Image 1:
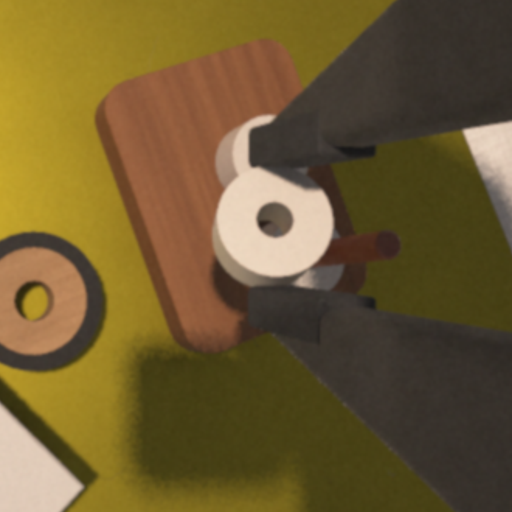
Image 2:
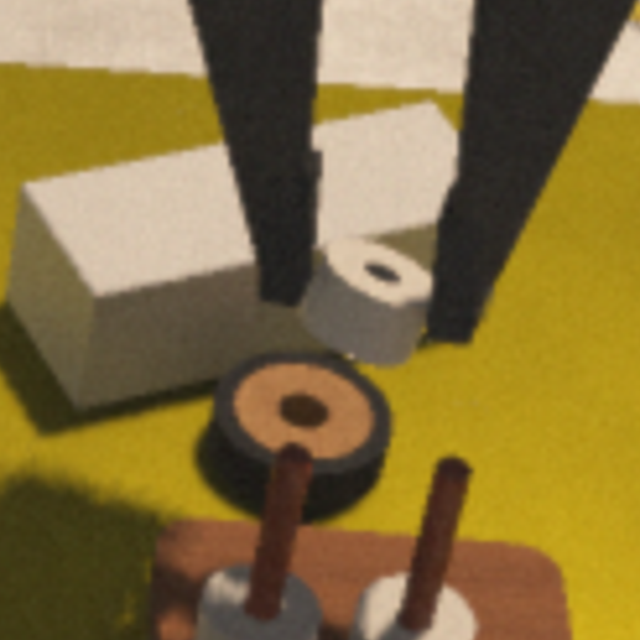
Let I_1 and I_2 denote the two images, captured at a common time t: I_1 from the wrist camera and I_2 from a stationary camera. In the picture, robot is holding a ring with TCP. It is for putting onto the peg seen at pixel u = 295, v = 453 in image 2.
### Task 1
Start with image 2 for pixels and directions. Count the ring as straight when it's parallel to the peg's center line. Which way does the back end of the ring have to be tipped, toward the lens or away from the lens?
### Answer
Toward the lens

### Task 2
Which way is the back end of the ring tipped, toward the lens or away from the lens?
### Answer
Away from the lens

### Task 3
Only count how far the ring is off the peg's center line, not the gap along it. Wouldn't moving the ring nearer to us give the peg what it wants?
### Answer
Yes

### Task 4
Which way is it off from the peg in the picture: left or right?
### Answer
Right

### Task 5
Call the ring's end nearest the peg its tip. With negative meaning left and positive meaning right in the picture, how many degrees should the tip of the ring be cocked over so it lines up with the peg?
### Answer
12°
